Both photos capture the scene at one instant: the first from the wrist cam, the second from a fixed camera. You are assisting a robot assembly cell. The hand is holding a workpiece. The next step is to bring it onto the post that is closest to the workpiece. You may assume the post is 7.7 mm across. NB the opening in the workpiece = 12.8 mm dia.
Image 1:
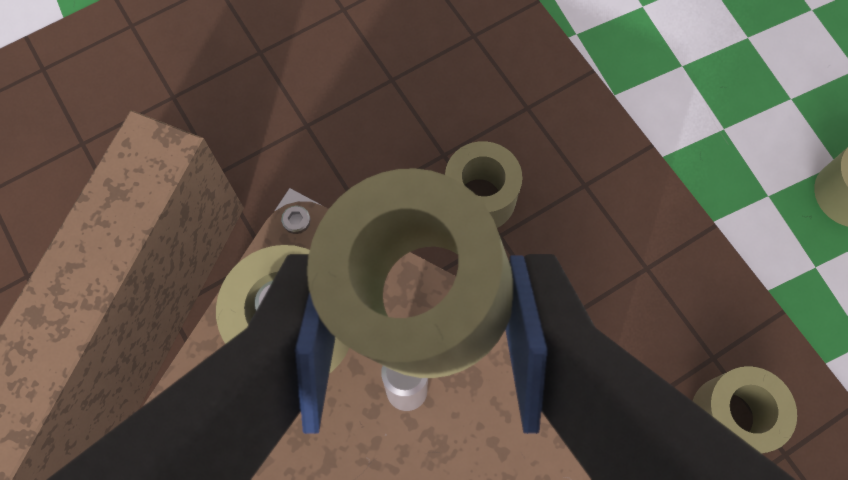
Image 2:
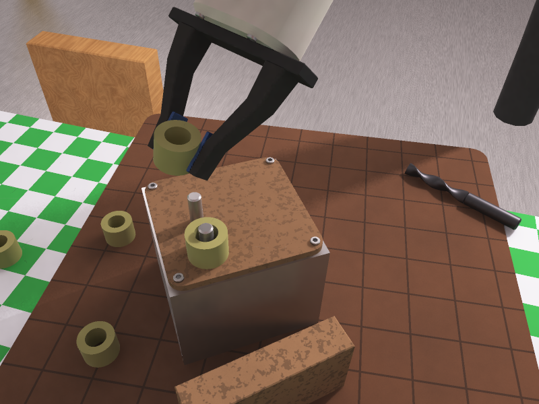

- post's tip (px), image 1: [404, 371]
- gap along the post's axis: 27.3 mm
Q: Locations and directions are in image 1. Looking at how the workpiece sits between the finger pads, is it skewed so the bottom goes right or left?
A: right
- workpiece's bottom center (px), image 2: [175, 159]
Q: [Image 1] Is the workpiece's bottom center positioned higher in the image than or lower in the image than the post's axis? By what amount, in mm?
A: 5.8 mm higher
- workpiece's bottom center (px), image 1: [429, 292]
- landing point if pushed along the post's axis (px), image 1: [428, 336]
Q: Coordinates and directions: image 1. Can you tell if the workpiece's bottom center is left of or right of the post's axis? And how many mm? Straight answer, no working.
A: 3.8 mm right
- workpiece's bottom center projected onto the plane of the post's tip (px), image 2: [181, 198]
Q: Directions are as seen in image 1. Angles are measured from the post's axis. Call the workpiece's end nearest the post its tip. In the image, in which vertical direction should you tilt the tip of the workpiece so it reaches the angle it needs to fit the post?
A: Down
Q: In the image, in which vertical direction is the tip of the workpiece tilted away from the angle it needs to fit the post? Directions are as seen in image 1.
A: Up
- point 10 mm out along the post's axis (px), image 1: [403, 360]
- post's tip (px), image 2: [194, 195]
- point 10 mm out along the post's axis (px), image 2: [192, 182]
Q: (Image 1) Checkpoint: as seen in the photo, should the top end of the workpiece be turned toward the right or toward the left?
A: right
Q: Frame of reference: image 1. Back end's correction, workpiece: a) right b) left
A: a
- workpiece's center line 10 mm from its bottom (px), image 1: [414, 275]
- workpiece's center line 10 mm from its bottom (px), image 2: [177, 145]
